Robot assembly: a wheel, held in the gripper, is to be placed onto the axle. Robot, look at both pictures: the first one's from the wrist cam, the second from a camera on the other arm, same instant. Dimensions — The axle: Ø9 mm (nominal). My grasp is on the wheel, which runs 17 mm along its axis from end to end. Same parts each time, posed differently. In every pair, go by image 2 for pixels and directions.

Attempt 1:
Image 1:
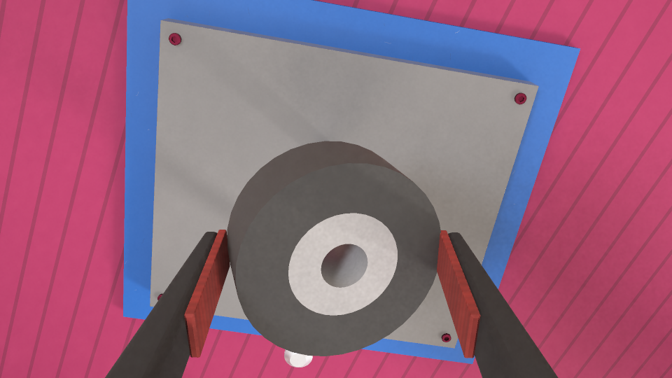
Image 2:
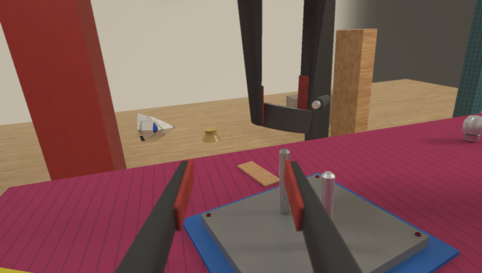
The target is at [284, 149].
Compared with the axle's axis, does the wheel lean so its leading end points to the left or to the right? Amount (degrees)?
Left, 11 deg
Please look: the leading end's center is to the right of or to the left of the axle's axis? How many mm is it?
Left, 3.8 mm
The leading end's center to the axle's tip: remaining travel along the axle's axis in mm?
17.6 mm

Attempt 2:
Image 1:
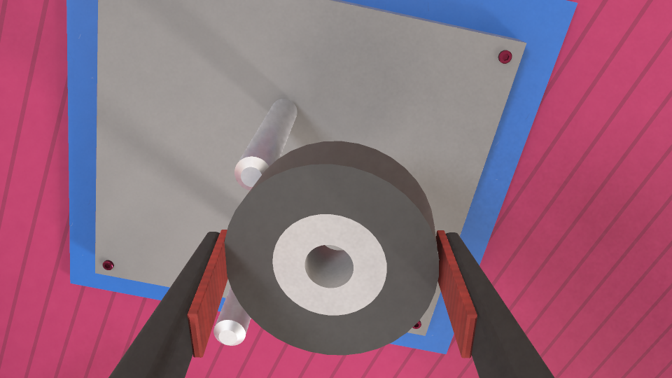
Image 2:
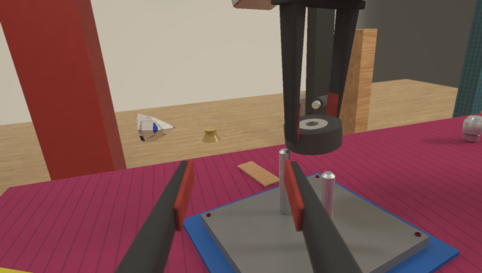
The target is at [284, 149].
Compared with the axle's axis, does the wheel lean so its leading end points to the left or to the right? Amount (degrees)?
Right, 5 deg
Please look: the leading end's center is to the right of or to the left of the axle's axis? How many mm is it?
Right, 22.9 mm
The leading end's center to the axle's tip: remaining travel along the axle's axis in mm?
2.7 mm
